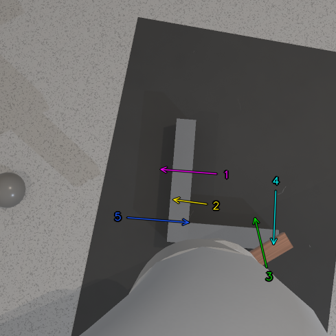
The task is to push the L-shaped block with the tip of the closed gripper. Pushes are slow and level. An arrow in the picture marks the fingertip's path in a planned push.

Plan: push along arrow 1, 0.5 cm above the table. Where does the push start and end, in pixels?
From (216, 173) to (160, 169)

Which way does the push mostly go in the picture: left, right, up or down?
left

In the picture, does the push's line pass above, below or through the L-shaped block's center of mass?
Above it

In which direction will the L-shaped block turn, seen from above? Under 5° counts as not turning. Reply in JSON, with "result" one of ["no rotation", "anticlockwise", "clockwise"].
{"result": "anticlockwise"}
